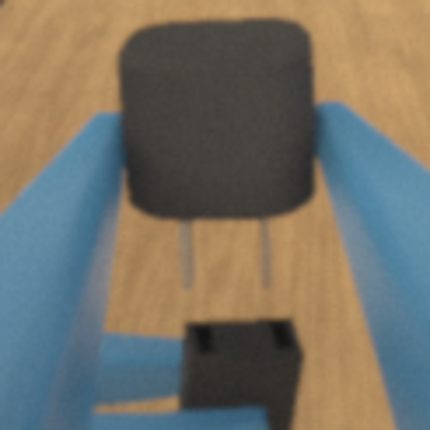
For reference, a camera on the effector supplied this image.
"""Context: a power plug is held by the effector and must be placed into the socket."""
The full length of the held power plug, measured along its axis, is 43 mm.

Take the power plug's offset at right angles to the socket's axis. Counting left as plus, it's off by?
4 mm
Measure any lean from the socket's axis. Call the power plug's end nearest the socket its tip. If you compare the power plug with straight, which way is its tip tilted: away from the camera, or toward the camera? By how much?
Toward the camera, 4 degrees
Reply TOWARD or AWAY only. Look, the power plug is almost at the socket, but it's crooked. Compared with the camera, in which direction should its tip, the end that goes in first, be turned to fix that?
AWAY
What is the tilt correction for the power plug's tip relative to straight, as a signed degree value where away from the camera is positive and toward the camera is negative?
+4°
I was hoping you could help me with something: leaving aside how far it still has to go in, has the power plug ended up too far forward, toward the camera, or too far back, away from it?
back
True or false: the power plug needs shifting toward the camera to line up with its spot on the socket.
True
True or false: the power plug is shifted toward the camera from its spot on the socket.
False
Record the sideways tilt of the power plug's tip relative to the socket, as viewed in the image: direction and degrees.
Right, 7°
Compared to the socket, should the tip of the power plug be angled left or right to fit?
Left.
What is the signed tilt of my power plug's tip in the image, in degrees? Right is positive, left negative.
7°
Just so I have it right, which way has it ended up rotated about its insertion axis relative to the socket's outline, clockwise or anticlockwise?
Clockwise
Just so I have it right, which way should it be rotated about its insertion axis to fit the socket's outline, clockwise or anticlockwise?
Anticlockwise
